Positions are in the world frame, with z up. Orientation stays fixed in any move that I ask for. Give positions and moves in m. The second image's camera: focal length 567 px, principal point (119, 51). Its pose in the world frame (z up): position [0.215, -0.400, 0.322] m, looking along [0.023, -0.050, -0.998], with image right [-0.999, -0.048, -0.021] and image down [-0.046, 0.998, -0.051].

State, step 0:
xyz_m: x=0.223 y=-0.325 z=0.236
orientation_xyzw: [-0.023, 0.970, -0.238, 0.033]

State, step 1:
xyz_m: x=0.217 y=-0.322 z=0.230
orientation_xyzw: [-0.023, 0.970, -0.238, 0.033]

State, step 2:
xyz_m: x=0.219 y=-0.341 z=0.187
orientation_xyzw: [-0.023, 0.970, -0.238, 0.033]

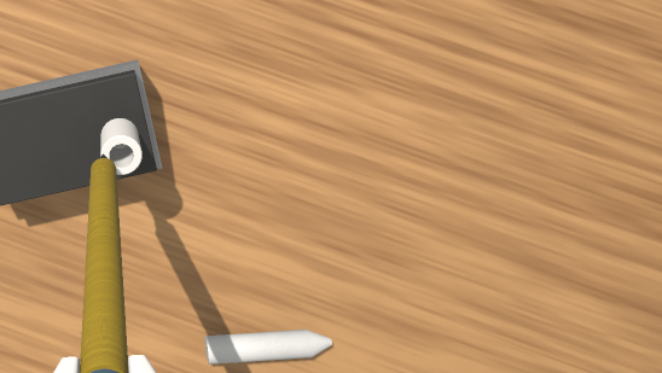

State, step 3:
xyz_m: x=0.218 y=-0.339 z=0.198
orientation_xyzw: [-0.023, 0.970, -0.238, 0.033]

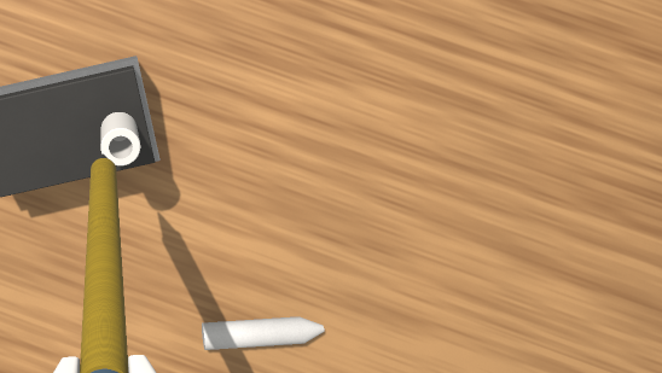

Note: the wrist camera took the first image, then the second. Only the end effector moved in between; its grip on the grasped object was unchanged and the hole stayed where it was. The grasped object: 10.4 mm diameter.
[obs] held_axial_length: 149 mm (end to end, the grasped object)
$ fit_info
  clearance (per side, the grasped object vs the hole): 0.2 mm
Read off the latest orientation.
[-0.023, 0.970, -0.238, 0.033]
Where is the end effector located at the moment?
x=0.218 y=-0.339 z=0.198
